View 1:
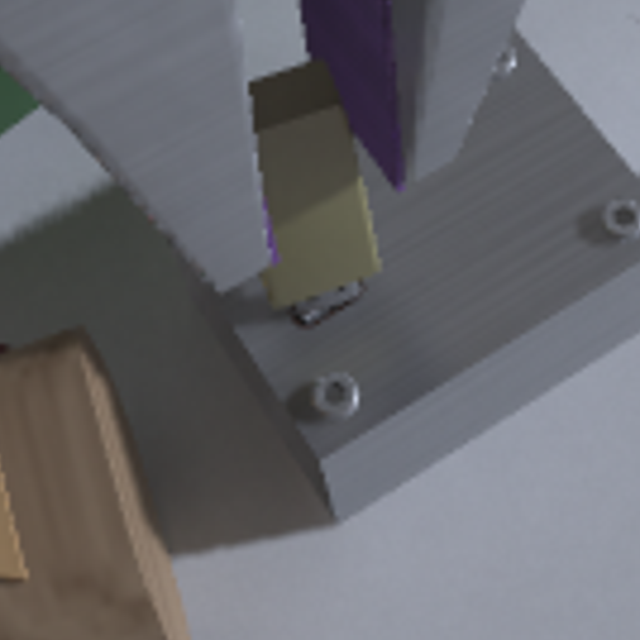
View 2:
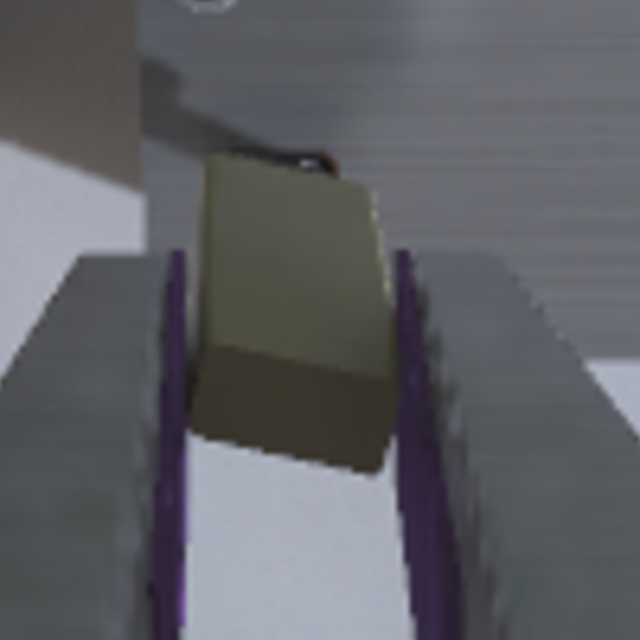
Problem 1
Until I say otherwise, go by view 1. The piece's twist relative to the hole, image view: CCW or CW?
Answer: CW
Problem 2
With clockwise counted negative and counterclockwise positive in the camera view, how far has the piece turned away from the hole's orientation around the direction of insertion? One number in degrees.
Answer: -12.4°
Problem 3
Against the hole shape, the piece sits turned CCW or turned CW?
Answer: CW
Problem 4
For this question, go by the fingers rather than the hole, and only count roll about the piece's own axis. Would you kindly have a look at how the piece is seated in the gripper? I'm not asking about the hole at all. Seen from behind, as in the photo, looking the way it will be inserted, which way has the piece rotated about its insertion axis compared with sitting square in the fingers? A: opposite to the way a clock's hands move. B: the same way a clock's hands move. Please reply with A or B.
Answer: B
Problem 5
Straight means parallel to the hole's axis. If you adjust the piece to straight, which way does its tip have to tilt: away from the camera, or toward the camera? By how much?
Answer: Away from the camera, 5.8 degrees
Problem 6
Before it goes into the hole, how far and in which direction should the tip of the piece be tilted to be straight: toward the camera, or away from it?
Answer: 5.8° away from the camera
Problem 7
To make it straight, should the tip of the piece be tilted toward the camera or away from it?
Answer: The tip should be tilted 5.8° away from the camera.
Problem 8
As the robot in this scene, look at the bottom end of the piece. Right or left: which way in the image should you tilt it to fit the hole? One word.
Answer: left
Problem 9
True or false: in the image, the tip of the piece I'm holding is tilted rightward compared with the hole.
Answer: True
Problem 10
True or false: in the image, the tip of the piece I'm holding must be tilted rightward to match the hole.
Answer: False
